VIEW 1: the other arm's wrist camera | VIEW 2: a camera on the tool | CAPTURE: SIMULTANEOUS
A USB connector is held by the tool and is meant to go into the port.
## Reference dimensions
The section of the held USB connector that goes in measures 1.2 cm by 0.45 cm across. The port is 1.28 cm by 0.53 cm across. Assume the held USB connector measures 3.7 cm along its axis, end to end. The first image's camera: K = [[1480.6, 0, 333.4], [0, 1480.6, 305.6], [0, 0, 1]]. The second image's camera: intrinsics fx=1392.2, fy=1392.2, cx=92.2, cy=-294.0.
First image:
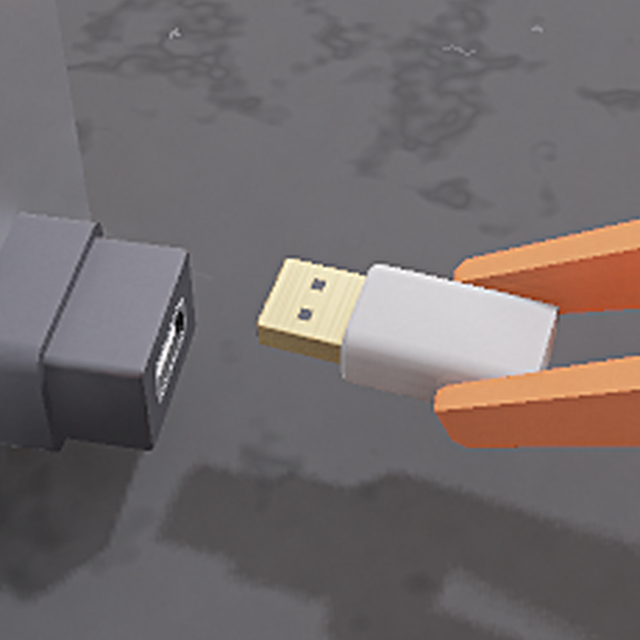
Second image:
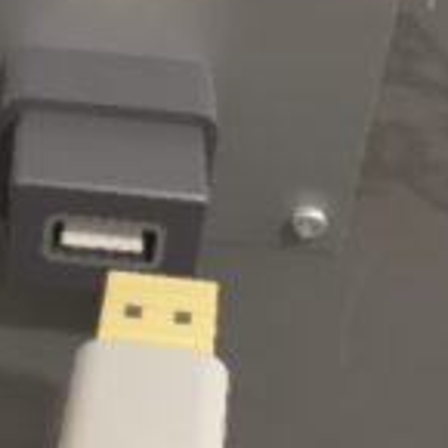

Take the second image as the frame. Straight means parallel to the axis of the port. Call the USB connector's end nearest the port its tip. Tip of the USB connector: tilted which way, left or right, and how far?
8° to the right
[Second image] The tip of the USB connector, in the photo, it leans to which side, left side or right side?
right
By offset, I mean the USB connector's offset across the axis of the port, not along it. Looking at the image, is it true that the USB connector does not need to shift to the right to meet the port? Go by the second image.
Yes
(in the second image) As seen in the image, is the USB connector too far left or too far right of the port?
Too far right
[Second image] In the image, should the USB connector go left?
Yes
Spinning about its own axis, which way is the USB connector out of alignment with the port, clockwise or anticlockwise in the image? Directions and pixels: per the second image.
It's out anticlockwise.
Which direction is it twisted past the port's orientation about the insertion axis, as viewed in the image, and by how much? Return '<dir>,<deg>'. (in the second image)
counterclockwise,6
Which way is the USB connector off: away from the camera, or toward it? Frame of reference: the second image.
toward
